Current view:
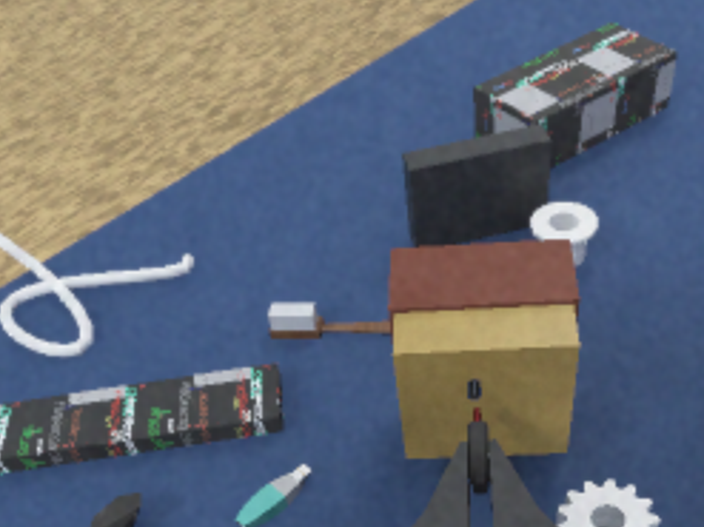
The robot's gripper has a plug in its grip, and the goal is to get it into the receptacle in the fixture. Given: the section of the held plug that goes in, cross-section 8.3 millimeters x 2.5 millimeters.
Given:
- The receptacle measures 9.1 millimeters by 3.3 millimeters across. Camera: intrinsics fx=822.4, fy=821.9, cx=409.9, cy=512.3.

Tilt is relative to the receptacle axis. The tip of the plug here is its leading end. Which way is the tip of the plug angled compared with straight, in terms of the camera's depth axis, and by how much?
Toward the camera, 7°

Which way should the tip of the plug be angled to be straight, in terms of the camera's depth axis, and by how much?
Away from the camera, 7°

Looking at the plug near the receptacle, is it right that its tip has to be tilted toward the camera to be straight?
No

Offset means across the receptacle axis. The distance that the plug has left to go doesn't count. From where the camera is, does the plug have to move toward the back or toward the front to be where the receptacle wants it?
front
